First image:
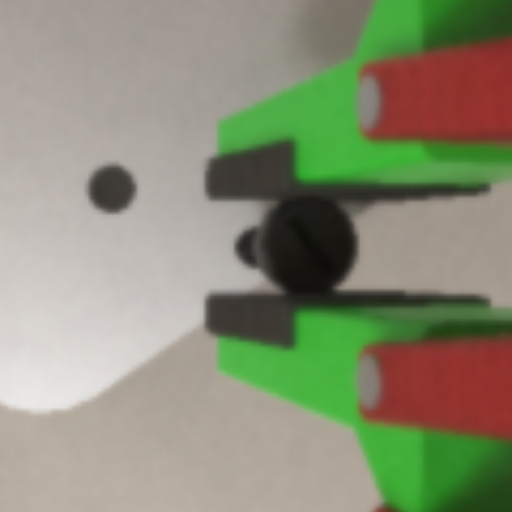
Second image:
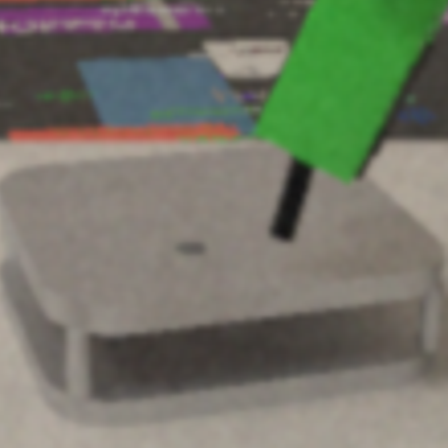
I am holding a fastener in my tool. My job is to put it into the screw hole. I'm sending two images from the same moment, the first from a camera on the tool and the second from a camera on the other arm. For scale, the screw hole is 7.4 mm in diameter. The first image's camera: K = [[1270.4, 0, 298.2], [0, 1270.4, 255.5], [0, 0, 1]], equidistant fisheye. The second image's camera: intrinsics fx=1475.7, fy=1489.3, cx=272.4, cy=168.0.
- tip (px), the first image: (254, 247)
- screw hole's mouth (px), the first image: (111, 188)
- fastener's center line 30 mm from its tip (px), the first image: (299, 246)
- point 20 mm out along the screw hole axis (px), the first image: (89, 192)
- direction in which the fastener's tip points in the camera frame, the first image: [-0.21, 0.00, 0.98]
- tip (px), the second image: (281, 236)
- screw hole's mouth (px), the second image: (192, 248)
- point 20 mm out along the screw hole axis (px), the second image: (195, 163)
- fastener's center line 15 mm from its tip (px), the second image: (300, 171)
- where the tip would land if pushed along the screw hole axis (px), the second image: (278, 277)
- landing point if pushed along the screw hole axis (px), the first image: (257, 243)
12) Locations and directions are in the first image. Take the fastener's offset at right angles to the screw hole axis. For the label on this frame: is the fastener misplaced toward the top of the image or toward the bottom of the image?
Bottom
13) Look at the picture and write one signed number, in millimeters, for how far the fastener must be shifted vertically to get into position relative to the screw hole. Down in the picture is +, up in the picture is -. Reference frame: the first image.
-8.1 mm
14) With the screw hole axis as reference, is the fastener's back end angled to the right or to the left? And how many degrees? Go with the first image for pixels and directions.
right, 12°
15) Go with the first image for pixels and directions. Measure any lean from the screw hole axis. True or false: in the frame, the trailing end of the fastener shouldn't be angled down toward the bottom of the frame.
False
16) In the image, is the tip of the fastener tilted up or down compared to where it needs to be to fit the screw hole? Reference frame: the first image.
down
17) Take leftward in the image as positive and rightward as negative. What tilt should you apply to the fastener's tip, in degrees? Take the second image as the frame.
-13°
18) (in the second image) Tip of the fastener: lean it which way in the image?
Right
